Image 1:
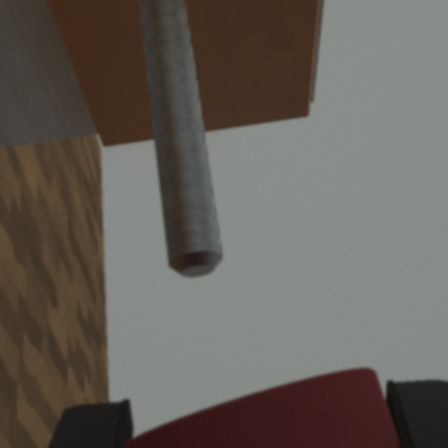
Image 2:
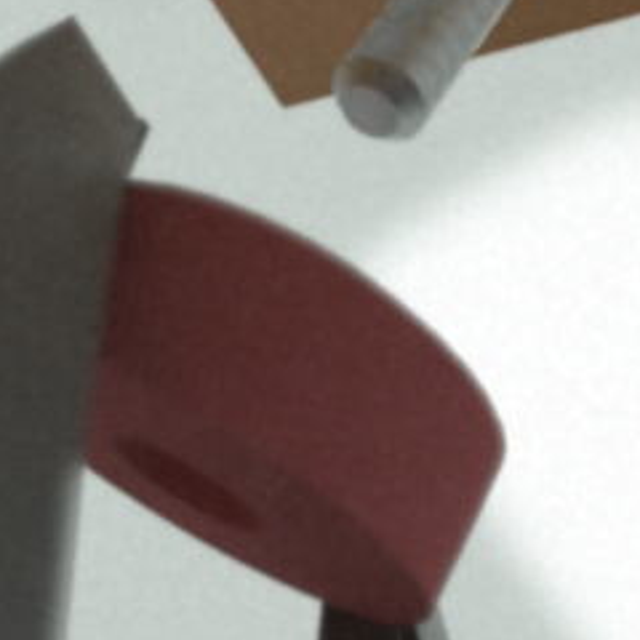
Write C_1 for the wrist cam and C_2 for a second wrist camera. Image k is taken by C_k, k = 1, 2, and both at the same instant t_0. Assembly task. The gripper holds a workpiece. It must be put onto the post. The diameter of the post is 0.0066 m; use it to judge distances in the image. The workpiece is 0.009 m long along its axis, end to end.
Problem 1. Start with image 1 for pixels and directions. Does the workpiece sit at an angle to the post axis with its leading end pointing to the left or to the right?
Left
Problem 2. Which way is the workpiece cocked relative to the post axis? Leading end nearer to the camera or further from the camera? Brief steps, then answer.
If it were straight, the workpiece would be seen about 81° from end-on
It's seen about 85° from end-on
Its back end leans 85 - 81 = 4° further from the camera, so its leading end points nearer to the camera
Answer: Nearer
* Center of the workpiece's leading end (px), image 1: (251, 408)
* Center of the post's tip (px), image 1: (197, 271)
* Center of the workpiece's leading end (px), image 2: (271, 346)
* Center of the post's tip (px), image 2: (369, 113)
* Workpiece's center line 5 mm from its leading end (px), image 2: (227, 418)
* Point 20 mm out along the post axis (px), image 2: (196, 348)
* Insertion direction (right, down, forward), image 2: [0.52, -0.73, 0.44]
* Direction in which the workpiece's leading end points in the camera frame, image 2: [0.50, -0.80, 0.33]
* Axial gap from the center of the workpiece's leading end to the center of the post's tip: 16.2 mm
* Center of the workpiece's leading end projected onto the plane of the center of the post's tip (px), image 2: (399, 160)
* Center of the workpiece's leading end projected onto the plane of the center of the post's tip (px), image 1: (229, 266)
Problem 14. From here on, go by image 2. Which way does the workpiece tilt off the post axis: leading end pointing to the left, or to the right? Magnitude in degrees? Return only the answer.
Left, 3°
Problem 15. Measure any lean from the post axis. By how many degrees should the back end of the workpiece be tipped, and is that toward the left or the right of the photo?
3°, toward the left.
